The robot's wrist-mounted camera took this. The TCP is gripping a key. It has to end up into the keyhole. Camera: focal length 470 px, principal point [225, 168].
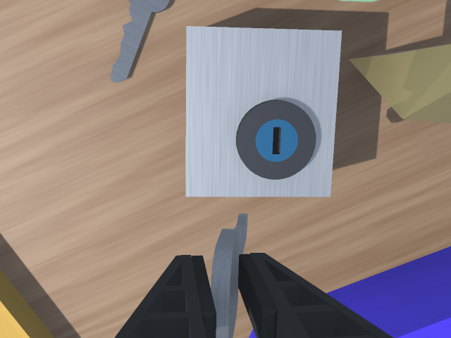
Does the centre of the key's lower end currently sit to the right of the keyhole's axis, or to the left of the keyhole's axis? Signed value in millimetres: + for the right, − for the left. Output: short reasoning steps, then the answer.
Tip at [243, 218], keyhole at [276, 140]
Gap along the axis ≈ 42.7 mm
Pushed straight in, it lands at [229, 180]
Its miss has a component of 47.0 px to the left
Scale that way ≈ 2.88 px/mm
Offset = 47.0 / 2.88 = 16.3 mm
Answer: -16.3
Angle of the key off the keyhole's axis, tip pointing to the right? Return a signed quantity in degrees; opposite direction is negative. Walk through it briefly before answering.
Tip at [243, 218]
30 mm back along its center line: [231, 264]
If it were straight, that would be at [261, 265]
The difference has a component of 29.6 px to the left
At about 5.09 px/mm, that's 29.6 / 5.09 = 5.8 mm
Its tail end leans asin(5.8 / 30) = 11° that way, so its tip points to the right
Answer: 11
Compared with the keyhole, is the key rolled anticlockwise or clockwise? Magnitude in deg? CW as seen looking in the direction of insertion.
0 degrees
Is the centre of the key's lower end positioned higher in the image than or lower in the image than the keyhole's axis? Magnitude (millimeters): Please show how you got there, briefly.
Tip at [243, 218], keyhole at [276, 140]
Gap along the axis ≈ 42.7 mm
Pushed straight in, it lands at [229, 180]
Its miss has a component of 39.1 px toward the bottom of the picture
Scale that way ≈ 2.85 px/mm
Offset = 39.1 / 2.85 = 13.7 mm
Answer: lower, 13.7 mm
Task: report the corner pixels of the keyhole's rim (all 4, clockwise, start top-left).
[273, 126], [281, 127], [280, 154], [272, 154]
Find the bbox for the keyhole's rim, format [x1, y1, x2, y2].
[272, 126, 281, 154]
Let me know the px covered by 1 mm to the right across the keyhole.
2.9
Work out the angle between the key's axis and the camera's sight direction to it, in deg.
18 degrees
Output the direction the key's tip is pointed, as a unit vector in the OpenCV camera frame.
[0.11, -0.20, 0.97]
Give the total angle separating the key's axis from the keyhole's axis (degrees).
11 degrees
